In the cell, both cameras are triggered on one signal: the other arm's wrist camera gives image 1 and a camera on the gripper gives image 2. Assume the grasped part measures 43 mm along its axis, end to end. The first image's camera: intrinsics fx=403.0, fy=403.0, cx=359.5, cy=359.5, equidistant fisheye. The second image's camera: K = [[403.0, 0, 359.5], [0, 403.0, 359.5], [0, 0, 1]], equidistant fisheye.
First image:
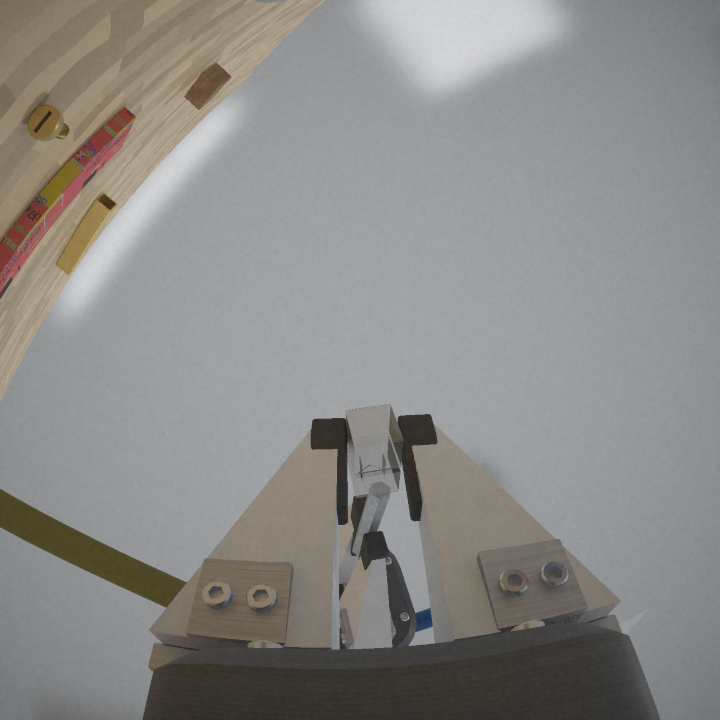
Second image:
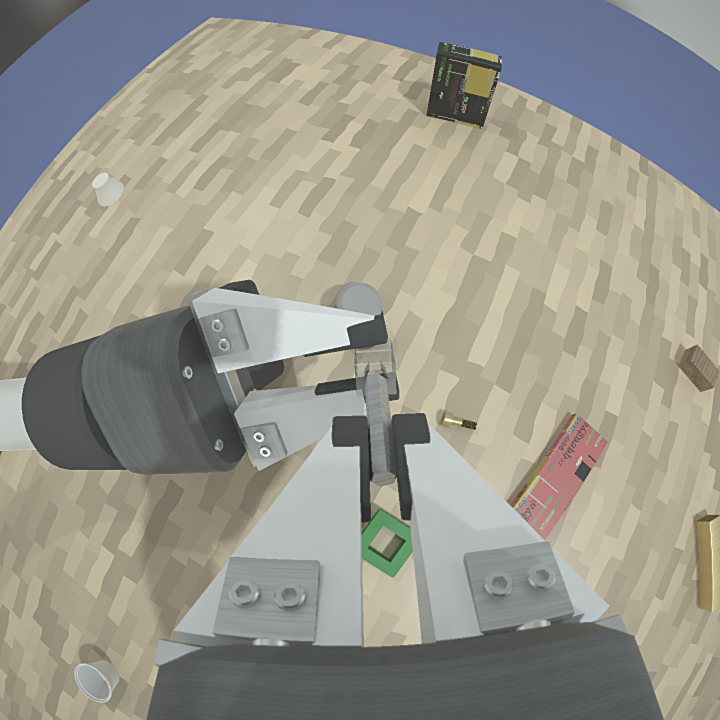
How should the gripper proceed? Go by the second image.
Tilt the grasped part's back end 9° toward the camera, pivoting on its leading end. Turn it 17° clockwise, as seen from its back end. Move the grasped part 2.9 mm away from the camera. Then guide it straight in.
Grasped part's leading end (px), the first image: [380, 489]
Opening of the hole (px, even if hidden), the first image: [372, 477]
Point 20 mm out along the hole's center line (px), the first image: [371, 511]
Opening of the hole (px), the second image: [375, 379]
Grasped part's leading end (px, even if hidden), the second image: [375, 381]
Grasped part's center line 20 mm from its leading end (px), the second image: [378, 420]
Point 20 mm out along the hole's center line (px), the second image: [378, 408]
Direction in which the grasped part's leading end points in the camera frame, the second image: [-0.02, -0.54, 0.84]
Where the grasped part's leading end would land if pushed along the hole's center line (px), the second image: [374, 372]
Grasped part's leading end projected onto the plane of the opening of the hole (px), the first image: [381, 476]
